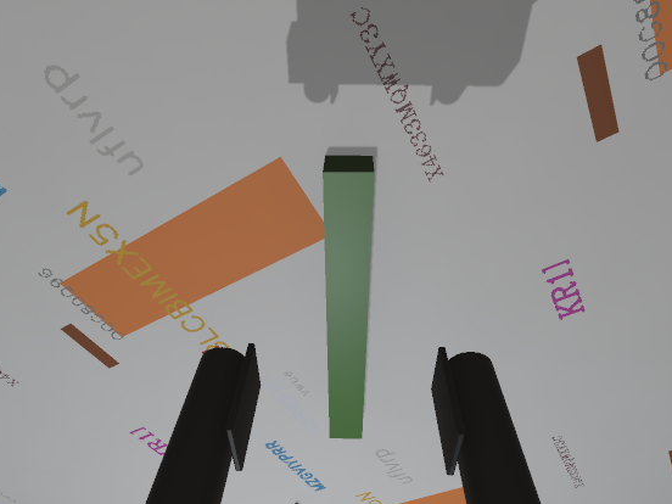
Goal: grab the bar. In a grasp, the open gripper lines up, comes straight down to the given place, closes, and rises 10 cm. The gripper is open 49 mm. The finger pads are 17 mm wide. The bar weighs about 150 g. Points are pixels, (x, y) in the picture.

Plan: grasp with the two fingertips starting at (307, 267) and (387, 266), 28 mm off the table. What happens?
The fingers miss it, and close on air.
